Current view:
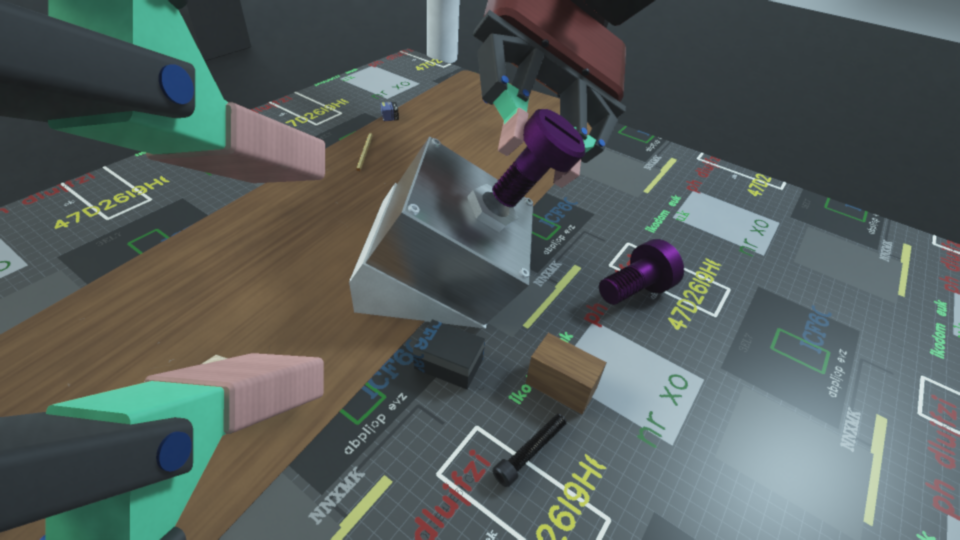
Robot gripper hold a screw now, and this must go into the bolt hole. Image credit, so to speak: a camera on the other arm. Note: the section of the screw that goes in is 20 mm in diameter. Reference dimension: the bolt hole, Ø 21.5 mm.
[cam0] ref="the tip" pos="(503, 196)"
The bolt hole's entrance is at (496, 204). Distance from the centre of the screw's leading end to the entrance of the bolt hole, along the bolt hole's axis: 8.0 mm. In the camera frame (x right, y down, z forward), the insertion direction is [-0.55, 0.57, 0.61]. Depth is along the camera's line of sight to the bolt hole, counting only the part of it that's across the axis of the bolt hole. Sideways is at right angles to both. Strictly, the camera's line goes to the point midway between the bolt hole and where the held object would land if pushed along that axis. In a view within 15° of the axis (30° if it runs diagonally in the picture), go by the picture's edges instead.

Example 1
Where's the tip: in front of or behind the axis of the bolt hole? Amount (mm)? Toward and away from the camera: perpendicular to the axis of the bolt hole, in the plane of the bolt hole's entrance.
0 mm

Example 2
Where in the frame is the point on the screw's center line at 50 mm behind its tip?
(553, 140)

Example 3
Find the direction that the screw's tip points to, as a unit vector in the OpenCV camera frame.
[-0.55, 0.57, 0.61]

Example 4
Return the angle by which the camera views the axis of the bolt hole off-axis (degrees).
59°

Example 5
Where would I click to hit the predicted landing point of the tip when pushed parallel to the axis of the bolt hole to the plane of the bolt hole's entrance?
(496, 204)

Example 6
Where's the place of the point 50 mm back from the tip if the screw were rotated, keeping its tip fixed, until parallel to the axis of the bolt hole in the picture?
(553, 140)
